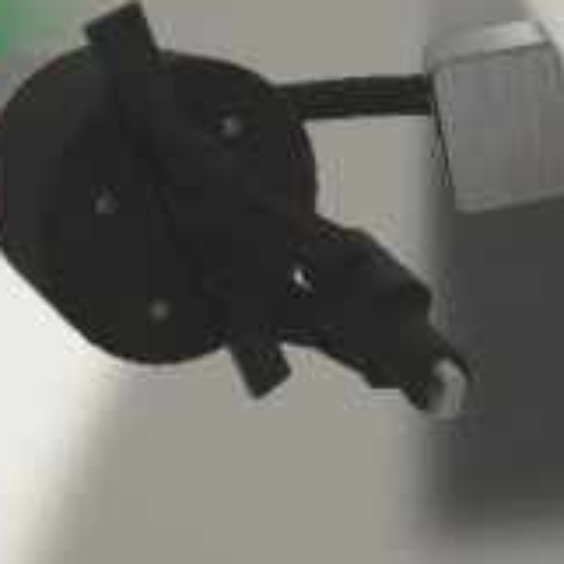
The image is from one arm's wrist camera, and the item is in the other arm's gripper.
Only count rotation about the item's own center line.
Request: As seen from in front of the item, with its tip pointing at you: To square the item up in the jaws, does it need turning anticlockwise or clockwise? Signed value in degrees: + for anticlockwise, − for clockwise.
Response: 27.9
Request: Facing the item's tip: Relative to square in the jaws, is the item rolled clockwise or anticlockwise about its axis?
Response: clockwise
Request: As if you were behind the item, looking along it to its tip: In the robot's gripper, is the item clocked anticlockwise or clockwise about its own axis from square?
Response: anticlockwise
